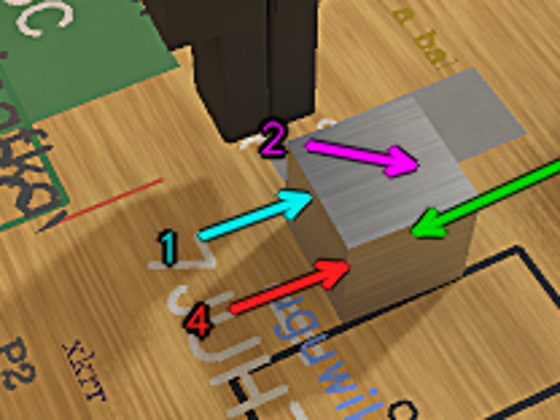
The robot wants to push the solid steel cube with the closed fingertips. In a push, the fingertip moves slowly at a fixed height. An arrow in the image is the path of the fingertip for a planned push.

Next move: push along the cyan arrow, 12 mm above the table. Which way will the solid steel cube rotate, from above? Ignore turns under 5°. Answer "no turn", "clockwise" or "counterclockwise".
clockwise
